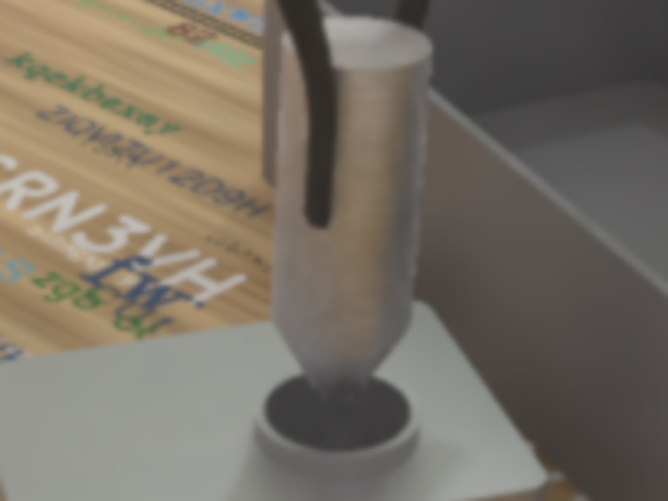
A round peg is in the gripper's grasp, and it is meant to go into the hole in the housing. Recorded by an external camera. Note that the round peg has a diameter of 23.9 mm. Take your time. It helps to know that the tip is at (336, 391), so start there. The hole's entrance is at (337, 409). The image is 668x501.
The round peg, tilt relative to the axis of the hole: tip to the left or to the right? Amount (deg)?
1 degree left
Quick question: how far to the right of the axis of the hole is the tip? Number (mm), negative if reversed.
0
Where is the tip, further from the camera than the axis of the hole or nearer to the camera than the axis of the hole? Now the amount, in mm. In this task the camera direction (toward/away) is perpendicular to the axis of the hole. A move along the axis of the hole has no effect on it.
2 mm further
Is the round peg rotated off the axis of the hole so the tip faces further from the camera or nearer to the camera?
nearer
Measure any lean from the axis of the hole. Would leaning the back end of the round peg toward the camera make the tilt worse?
No
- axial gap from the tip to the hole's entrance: 2 mm
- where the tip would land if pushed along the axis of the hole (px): (336, 403)
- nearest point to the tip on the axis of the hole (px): (337, 398)
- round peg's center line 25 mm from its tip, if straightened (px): (340, 266)
